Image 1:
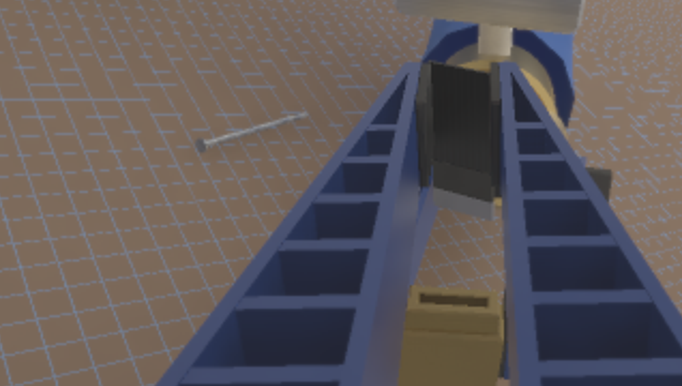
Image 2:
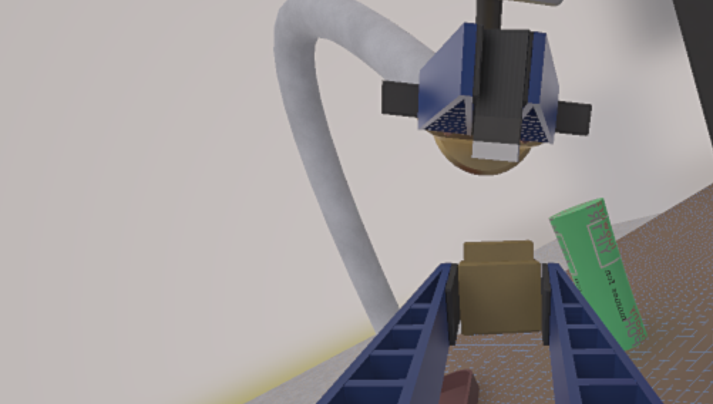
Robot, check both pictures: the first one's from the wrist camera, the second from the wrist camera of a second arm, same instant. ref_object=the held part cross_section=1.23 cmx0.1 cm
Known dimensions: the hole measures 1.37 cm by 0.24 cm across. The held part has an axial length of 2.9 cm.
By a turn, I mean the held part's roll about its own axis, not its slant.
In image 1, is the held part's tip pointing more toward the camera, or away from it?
Away
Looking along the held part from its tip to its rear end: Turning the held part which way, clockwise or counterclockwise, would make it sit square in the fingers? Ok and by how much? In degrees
Clockwise, 27.2°
